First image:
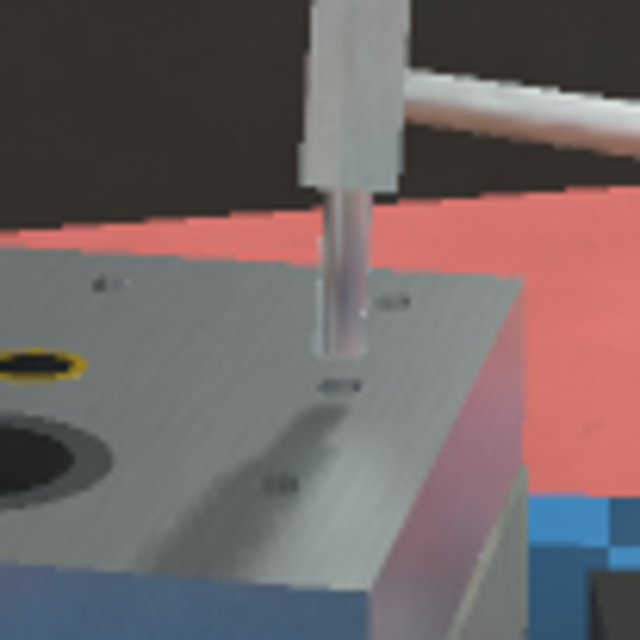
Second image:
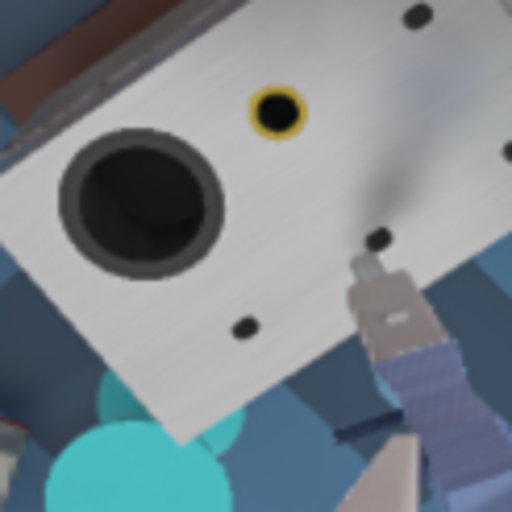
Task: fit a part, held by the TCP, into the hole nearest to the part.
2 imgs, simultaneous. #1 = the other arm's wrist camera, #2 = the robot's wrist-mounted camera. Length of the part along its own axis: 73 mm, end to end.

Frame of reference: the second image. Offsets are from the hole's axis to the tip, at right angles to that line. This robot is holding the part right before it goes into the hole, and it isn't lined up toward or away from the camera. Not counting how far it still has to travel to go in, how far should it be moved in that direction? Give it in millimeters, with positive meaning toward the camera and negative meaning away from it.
+2.1 mm
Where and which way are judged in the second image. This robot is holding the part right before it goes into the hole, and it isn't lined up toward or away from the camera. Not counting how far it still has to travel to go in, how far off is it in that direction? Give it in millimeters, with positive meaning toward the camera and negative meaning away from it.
-2.1 mm
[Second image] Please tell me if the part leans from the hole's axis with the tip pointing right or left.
Left
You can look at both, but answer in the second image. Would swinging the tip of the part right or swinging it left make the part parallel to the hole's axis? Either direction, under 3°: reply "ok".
Right
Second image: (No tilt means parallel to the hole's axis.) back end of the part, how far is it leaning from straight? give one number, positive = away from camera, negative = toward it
-8°
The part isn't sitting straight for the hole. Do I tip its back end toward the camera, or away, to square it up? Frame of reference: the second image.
Away
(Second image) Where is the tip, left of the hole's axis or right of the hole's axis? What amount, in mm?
Left, 1.9 mm
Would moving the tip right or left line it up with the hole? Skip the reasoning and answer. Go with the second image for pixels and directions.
Right
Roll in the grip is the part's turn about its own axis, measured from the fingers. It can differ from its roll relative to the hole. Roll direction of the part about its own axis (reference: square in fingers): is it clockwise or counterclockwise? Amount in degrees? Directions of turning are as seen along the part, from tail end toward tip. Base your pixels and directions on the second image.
Unclear from this view: somewhere between 2° clockwise and 34° counterclockwise. I'd look again from closer, or from another side.
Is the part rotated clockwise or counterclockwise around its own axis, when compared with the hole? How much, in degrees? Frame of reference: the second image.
Can't tell exactly from this view: probably between 52° clockwise and 16° clockwise. A closer look or another angle would help.
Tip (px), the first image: [337, 355]
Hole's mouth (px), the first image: [339, 386]
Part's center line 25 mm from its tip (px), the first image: [359, 32]
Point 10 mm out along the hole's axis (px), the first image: [340, 261]
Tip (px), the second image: [364, 262]
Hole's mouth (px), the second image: [379, 240]
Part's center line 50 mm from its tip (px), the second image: [438, 405]
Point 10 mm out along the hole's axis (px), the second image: [376, 270]
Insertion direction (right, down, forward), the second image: [-0.03, -0.27, 0.96]
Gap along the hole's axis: 3.3 mm
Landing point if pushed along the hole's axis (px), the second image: [365, 252]
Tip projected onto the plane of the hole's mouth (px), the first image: [337, 397]
